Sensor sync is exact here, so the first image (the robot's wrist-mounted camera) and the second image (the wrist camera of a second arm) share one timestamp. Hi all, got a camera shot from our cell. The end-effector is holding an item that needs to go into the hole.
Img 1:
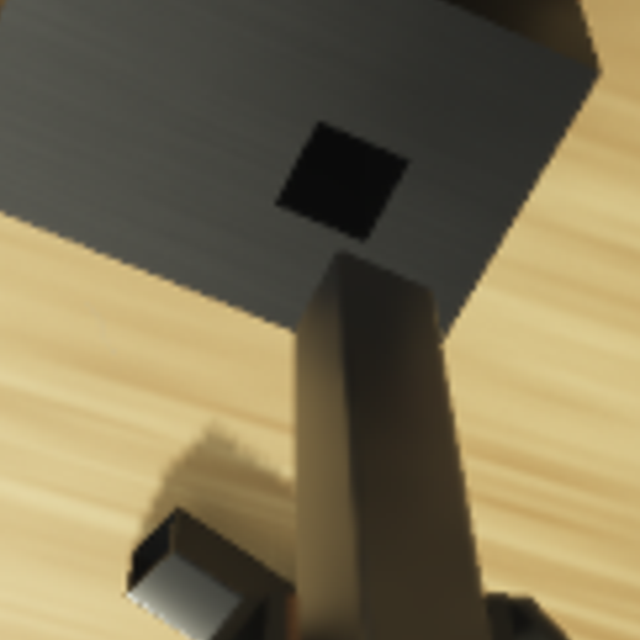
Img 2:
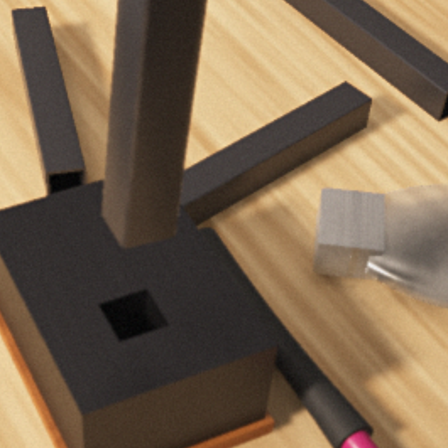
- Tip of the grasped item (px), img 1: [363, 315]
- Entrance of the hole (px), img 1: [342, 182]
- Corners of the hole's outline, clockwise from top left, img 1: [317, 120], [411, 160], [365, 243], [274, 204]
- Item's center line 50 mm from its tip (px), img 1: [390, 616]
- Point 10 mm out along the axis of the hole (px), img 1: [343, 228]
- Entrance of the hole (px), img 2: [133, 314]
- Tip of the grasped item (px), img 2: [138, 224]
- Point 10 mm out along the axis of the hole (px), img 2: [133, 279]
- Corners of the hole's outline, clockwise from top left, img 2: [97, 304], [146, 288], [169, 325], [119, 342]
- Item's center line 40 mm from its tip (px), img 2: [160, 16]
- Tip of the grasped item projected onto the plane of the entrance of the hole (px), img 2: [137, 320]
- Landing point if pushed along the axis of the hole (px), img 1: [357, 189]
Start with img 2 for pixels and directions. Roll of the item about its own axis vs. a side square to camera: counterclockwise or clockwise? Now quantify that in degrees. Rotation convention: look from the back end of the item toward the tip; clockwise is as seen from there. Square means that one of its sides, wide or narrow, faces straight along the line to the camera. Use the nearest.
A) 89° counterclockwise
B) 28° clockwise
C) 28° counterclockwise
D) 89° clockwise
C
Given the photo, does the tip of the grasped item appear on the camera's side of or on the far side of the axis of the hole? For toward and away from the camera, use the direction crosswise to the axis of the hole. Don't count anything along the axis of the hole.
Camera's side
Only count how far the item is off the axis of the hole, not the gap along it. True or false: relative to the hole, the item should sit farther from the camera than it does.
True
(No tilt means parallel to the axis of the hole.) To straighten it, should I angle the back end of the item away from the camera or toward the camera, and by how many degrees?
Toward the camera, 4 degrees
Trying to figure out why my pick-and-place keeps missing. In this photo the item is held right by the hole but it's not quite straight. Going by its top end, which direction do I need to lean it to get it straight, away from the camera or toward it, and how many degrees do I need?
Toward the camera, 4°
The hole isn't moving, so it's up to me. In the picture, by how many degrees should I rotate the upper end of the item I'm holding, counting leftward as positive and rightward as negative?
4°
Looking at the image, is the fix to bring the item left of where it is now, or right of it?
The fix is to bring it left.
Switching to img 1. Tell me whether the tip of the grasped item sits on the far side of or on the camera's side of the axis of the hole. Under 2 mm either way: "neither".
neither
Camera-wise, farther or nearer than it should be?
Farther
